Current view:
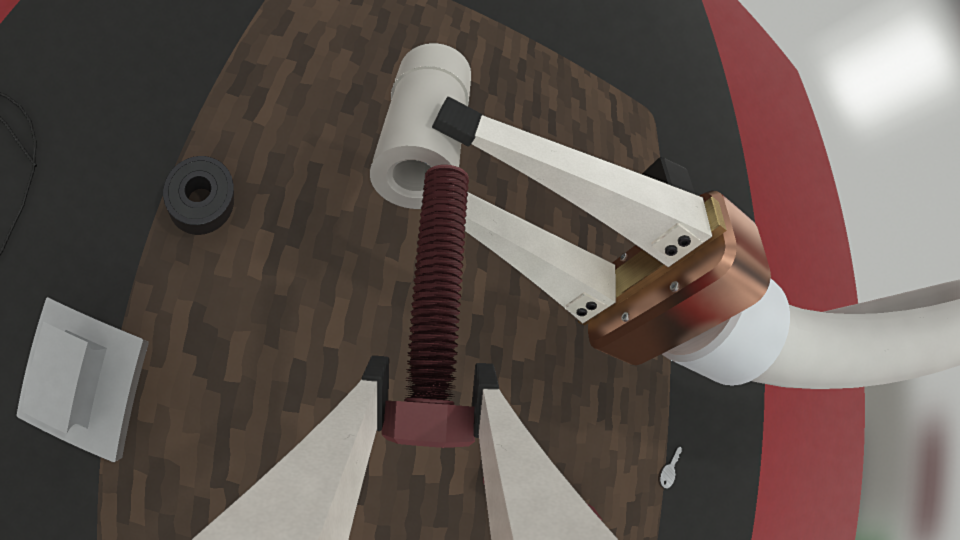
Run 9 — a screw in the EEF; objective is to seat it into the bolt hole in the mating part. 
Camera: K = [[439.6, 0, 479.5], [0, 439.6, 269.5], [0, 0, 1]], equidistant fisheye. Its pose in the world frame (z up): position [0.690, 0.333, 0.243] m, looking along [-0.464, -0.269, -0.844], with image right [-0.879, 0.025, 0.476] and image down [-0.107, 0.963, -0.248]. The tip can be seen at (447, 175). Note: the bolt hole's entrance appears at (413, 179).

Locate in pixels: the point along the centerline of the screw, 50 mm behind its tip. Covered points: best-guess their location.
(435, 313)
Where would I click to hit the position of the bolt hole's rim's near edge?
(415, 163)
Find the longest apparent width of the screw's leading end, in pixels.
41 px
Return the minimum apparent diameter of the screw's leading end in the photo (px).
21 px
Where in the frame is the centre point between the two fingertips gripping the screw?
(430, 385)
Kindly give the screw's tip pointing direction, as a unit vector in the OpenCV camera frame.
[0.05, -0.95, 0.32]
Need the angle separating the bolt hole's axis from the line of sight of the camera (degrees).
45°
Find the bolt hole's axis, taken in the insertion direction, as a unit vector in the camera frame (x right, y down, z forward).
[0.03, -0.83, 0.56]
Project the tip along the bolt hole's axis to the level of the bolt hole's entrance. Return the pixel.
(449, 159)
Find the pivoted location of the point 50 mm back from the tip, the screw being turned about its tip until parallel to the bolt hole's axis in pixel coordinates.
(433, 297)
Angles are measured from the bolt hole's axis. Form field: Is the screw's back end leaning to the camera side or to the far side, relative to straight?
The back end leans 15° to the far side.
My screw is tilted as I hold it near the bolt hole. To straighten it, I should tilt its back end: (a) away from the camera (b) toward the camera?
b
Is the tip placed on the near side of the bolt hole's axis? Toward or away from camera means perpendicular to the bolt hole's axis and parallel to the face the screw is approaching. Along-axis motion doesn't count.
yes
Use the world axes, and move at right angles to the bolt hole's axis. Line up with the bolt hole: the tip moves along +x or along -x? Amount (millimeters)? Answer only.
+x, 7.9 mm
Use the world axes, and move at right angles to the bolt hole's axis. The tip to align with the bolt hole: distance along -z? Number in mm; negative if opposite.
16.1
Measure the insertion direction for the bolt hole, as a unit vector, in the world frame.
[-0.20, -0.95, -0.25]
